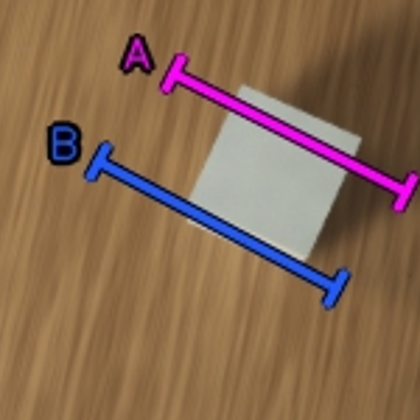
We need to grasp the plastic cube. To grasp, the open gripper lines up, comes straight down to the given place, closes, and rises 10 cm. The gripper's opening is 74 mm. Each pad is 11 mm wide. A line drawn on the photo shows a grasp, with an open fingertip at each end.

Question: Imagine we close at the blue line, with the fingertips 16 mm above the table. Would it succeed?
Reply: Yes.
